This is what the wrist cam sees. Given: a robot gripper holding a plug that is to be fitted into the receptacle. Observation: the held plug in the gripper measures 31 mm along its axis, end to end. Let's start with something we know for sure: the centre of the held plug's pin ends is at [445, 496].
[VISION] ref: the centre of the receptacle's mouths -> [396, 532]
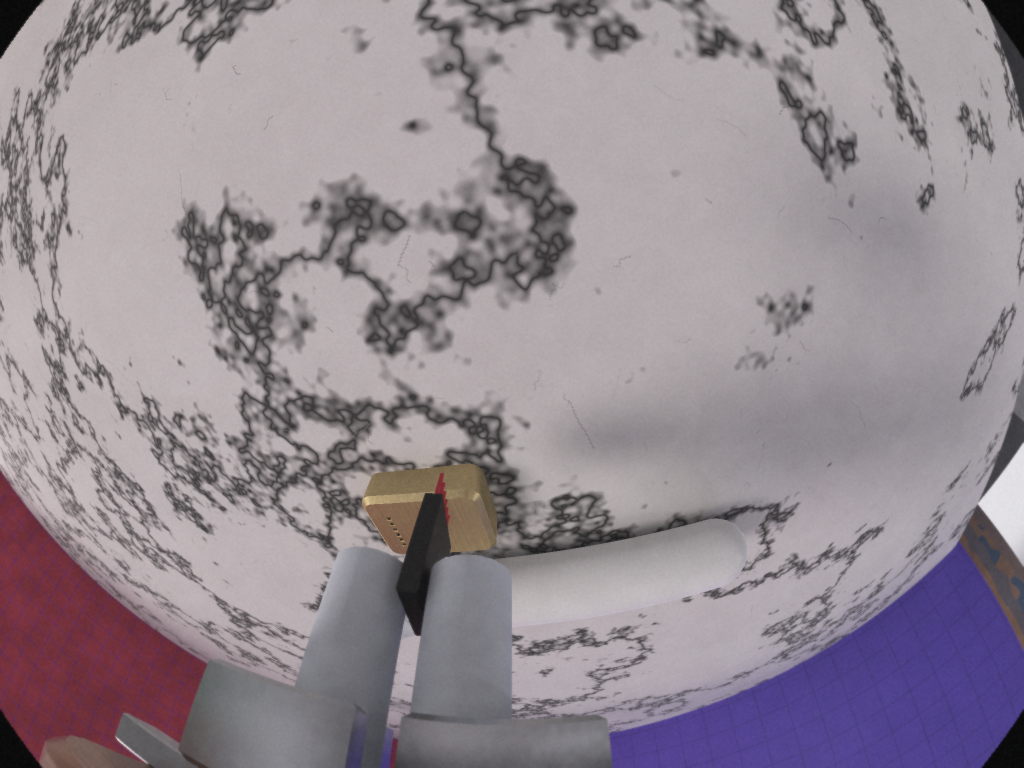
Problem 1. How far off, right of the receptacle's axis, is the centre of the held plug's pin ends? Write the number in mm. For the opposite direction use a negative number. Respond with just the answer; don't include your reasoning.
+10
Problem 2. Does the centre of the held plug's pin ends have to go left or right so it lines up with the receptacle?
Left
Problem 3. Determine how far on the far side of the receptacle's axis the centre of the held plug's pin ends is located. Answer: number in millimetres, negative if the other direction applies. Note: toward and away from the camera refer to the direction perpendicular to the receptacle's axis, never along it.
-32
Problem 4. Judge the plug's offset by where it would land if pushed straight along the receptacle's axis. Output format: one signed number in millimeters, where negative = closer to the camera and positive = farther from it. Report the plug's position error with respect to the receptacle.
-32
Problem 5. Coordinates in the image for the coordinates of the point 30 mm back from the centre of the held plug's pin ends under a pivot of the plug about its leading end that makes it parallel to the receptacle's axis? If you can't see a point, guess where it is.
[424, 617]
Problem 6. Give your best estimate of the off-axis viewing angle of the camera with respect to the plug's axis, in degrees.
44°
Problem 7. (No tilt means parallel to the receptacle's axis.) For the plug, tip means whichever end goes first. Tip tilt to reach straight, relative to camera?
3° toward the camera.
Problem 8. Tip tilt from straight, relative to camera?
3° away from the camera.
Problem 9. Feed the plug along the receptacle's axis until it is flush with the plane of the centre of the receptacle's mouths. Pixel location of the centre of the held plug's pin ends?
[450, 467]
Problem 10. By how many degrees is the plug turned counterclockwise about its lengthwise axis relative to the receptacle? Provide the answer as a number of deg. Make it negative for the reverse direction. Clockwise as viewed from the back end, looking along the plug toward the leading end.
-10
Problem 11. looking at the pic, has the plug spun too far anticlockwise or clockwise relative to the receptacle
clockwise
